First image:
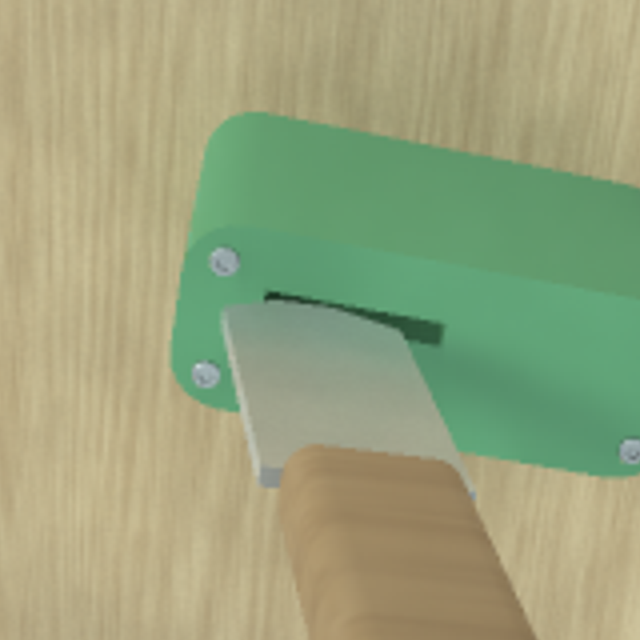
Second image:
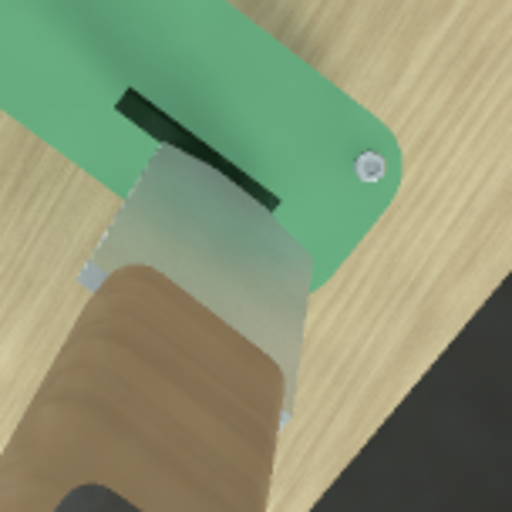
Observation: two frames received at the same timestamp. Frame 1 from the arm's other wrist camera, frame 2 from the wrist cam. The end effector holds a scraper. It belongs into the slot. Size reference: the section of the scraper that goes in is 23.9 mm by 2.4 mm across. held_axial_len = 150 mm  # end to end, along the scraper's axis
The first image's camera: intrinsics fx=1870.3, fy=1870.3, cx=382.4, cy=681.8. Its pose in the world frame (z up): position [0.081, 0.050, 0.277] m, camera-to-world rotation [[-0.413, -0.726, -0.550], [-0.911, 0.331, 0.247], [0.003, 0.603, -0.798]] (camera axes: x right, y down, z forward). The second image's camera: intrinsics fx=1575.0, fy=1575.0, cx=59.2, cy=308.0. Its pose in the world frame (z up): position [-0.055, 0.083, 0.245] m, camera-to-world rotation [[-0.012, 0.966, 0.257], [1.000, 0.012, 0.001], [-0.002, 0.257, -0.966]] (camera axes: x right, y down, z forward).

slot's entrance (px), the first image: (354, 318)
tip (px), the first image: (304, 308)
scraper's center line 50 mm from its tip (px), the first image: (353, 447)
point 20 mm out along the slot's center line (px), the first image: (352, 388)
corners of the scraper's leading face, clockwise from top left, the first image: (276, 299), (334, 308), (332, 316), (275, 308)
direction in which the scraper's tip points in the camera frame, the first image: [-0.15, -0.49, 0.86]
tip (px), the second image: (238, 191)
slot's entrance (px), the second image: (198, 154)
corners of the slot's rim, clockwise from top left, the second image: (129, 85), (282, 200), (265, 221), (113, 107)
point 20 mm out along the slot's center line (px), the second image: (212, 182)
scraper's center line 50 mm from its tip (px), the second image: (197, 310)
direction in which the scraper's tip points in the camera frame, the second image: [0.19, -0.31, 0.93]
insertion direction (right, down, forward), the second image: [0.00, -0.26, 0.97]
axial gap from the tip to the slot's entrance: 1.0 mm
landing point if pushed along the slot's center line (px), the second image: (237, 190)
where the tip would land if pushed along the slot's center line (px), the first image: (305, 305)

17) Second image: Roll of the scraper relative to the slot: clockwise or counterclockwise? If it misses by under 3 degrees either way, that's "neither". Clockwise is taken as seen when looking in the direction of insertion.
neither

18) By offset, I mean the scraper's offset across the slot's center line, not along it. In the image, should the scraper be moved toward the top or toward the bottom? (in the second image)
Top

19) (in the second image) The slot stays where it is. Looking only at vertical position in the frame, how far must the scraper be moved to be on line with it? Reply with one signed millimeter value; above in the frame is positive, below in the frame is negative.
+4.7 mm

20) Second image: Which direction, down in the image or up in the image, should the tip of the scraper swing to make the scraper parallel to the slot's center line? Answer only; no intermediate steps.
down

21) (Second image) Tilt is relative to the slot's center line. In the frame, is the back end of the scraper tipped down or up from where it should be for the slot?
down

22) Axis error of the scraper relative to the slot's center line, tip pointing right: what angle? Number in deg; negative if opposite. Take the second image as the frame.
11

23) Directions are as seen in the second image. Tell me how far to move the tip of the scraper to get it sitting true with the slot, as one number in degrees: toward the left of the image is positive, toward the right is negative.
11°
